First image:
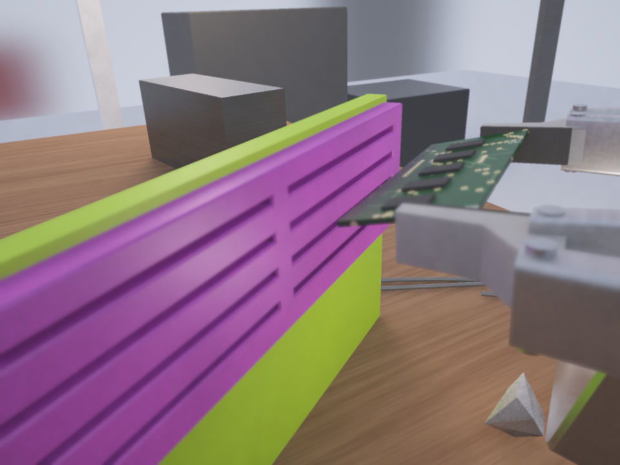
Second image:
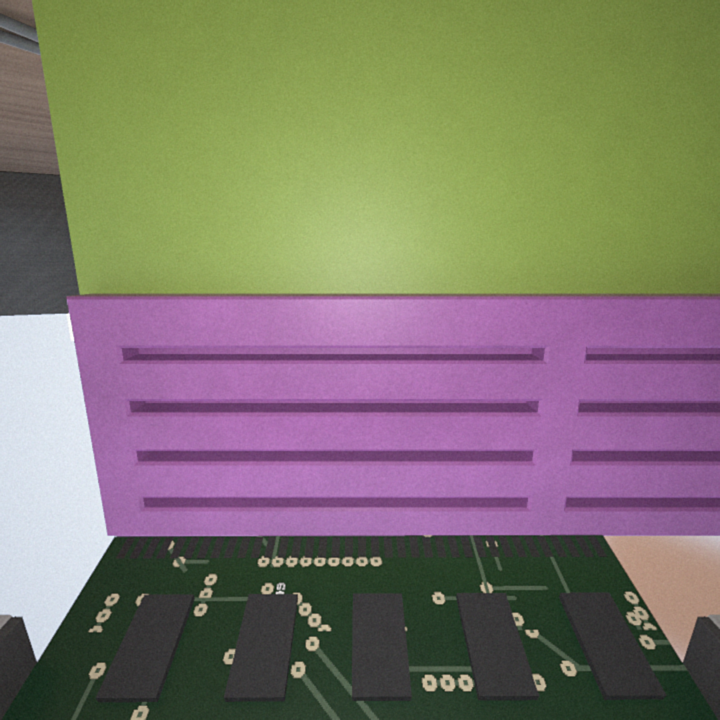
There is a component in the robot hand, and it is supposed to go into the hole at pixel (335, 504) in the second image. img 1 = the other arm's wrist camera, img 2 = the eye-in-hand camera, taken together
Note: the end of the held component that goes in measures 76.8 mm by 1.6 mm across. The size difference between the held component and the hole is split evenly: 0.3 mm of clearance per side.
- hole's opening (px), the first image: [352, 153]
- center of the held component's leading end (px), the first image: [393, 177]
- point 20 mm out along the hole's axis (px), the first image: [412, 160]
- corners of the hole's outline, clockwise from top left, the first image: [290, 185], [393, 125], [393, 131], [291, 194]
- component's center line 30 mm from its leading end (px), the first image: [496, 164]
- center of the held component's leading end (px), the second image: [359, 537]
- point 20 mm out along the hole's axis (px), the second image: [327, 581]
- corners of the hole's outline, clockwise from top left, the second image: [146, 499], [524, 499], [523, 509], [148, 509]
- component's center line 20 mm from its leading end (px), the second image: [359, 689]
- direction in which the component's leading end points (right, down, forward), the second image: [0.00, -0.48, 0.88]
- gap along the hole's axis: 16.1 mm
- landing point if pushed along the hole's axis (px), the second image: [359, 483]
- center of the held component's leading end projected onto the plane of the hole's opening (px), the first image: [345, 171]

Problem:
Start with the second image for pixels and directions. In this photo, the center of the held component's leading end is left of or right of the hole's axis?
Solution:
right

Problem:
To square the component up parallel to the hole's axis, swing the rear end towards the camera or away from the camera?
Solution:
towards

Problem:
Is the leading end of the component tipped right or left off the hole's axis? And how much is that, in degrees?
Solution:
left, 1°

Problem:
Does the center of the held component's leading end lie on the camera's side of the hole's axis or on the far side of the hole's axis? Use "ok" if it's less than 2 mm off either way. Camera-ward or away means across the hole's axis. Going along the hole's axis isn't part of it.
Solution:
camera's side

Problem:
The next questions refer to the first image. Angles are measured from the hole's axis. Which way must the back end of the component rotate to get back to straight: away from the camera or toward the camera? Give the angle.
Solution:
Away from the camera, 5°

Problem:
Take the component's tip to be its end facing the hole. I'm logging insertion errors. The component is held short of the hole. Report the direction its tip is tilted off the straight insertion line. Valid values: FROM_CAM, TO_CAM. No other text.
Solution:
FROM_CAM

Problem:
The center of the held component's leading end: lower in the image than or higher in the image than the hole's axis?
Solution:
lower

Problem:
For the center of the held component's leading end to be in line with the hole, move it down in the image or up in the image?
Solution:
up

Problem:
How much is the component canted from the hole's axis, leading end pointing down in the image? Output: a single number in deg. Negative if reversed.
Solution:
14

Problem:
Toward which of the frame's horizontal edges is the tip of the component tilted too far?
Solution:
Toward the bottom edge
